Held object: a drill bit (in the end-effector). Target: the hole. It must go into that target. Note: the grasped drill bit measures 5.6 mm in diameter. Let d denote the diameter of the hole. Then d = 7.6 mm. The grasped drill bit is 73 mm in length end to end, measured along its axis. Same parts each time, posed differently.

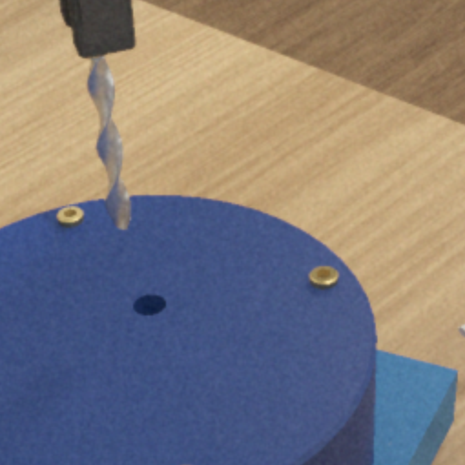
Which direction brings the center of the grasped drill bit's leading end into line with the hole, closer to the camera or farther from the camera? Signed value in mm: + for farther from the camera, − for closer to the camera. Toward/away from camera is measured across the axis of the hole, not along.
-3

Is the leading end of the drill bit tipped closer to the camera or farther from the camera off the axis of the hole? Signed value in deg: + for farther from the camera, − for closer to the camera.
-1

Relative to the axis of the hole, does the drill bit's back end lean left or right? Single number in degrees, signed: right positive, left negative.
0

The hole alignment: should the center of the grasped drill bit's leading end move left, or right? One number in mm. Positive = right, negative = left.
4

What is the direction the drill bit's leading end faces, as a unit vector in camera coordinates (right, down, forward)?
[0.09, 0.72, 0.68]

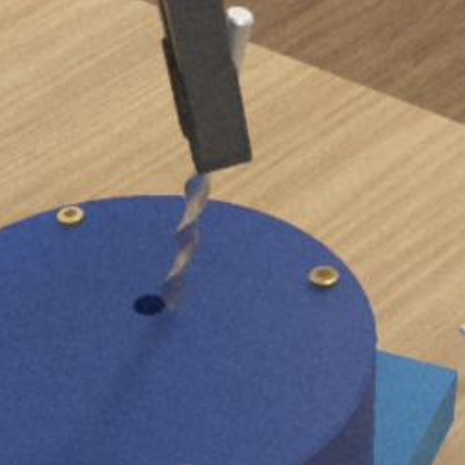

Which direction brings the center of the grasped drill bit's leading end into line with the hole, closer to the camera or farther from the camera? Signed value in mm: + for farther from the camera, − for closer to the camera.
3

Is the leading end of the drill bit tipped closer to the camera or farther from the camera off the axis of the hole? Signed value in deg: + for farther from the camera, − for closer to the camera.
5

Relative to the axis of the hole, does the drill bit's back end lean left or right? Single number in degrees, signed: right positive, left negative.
15

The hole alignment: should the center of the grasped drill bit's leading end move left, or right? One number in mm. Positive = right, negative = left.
-5

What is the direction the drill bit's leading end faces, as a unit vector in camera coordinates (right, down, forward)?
[-0.18, 0.66, 0.73]

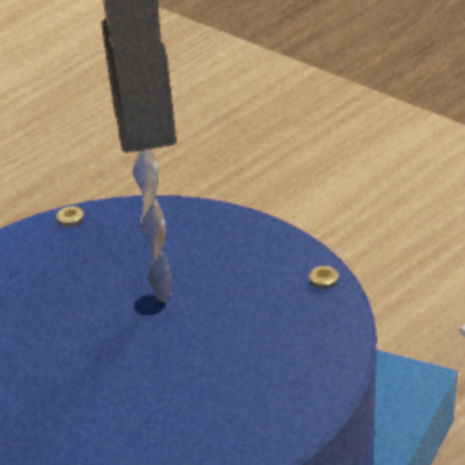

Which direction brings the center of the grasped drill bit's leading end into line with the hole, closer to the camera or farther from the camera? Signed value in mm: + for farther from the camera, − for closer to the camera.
-3

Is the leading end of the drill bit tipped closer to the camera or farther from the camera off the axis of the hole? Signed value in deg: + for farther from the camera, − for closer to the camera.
0

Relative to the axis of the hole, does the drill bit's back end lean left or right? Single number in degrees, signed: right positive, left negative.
-1

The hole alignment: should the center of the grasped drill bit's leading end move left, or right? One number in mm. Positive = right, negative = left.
-3

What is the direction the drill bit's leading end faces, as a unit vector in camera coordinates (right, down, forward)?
[0.10, 0.71, 0.70]

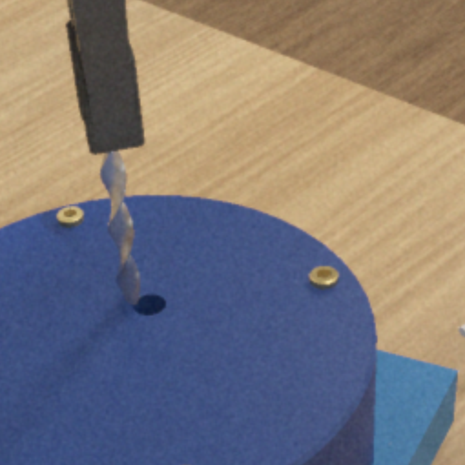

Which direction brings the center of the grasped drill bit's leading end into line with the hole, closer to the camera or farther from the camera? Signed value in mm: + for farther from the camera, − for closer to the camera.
-2

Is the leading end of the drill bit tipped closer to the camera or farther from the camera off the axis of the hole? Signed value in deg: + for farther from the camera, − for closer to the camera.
0

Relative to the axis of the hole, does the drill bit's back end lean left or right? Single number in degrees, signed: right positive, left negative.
0

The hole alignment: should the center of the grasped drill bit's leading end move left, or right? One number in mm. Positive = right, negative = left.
4

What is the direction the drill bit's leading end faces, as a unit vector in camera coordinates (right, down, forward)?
[0.09, 0.71, 0.69]

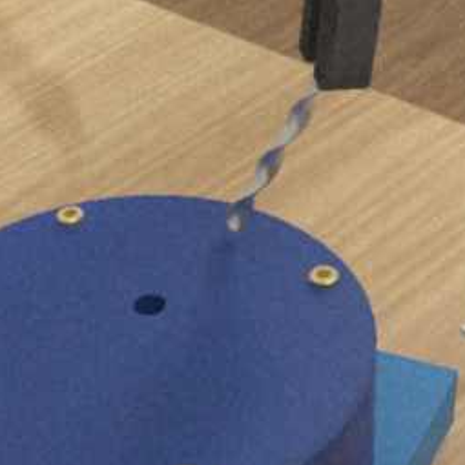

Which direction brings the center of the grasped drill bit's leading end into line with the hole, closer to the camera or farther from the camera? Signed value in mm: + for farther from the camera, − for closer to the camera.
-24

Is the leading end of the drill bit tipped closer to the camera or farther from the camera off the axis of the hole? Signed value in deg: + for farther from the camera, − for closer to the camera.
-3

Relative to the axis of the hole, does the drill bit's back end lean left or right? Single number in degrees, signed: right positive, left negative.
32

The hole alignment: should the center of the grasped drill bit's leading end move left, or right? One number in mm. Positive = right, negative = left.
-21

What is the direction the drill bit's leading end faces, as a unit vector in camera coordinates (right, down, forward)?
[-0.45, 0.69, 0.57]

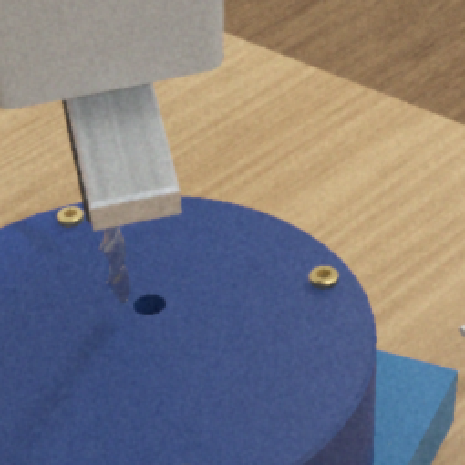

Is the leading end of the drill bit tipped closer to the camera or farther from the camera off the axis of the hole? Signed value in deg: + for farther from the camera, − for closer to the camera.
22

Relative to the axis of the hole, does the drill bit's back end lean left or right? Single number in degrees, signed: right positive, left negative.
0

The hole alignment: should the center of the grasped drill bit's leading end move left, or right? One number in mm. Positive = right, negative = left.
6

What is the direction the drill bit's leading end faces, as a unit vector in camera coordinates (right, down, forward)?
[0.05, 0.41, 0.91]

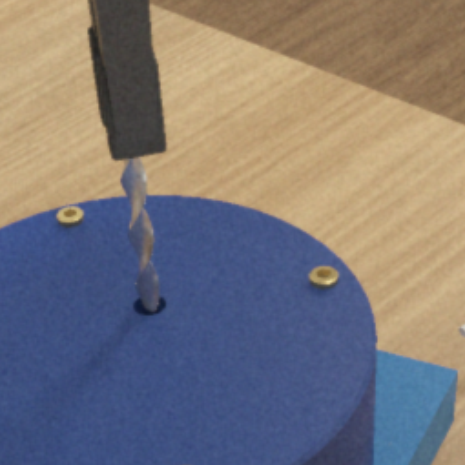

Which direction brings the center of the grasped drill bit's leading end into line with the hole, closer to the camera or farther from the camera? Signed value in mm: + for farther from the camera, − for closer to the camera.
0

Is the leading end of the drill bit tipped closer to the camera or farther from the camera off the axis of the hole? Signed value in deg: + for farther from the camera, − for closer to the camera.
0

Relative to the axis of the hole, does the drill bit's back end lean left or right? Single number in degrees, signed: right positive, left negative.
0

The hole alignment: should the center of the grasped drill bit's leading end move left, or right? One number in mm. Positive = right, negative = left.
0

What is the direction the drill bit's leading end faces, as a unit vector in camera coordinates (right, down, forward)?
[0.09, 0.71, 0.69]

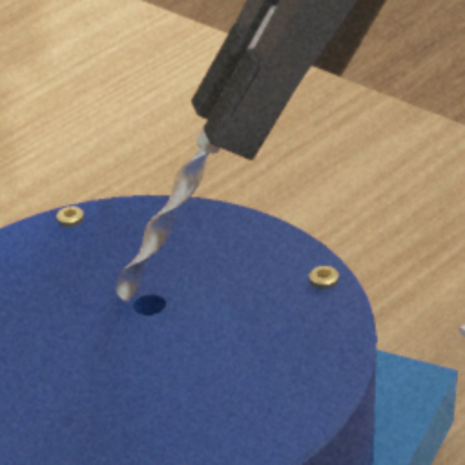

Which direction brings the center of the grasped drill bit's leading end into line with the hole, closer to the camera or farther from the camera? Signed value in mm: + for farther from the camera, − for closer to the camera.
-4

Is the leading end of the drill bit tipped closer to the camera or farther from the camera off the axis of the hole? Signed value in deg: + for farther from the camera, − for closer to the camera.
-7

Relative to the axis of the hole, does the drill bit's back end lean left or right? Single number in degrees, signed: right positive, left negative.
34

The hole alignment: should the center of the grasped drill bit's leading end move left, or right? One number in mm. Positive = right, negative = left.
6

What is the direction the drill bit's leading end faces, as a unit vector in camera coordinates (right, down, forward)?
[-0.47, 0.73, 0.50]
